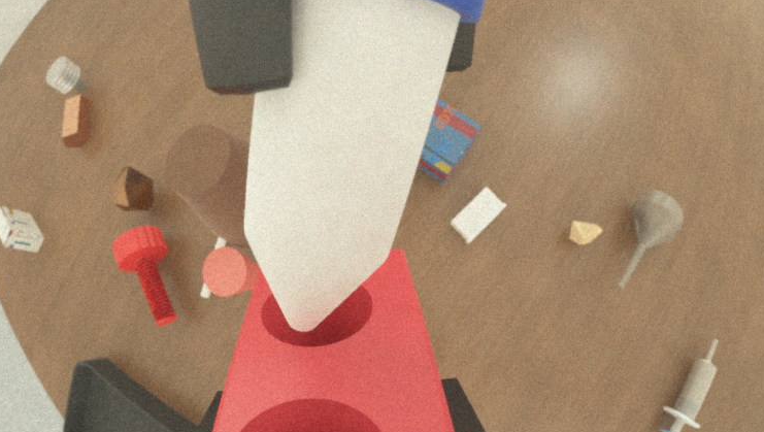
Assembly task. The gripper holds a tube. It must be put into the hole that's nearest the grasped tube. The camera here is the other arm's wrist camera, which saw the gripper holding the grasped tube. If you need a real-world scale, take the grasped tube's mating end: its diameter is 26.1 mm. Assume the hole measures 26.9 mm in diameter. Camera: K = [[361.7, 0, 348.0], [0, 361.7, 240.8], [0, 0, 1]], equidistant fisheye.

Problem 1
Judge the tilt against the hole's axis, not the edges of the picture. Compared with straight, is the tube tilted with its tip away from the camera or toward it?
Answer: It's tilted with its tip away from the camera.

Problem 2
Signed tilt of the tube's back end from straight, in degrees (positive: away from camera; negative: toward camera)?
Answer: -8°

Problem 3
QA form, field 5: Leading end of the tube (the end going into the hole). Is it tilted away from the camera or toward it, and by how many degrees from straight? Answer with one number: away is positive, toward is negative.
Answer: 8°

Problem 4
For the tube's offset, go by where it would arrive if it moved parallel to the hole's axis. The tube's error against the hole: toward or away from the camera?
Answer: Toward

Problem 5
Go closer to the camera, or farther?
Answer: Farther.

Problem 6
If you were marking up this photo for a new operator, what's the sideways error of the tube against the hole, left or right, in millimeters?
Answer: Left, 3.7 mm

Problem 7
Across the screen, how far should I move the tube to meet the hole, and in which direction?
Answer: 3.7 mm to the right

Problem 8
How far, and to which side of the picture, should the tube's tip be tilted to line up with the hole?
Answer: 14° to the right

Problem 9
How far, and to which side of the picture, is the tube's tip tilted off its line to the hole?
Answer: 14° to the left

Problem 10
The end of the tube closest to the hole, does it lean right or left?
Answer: It leans left.
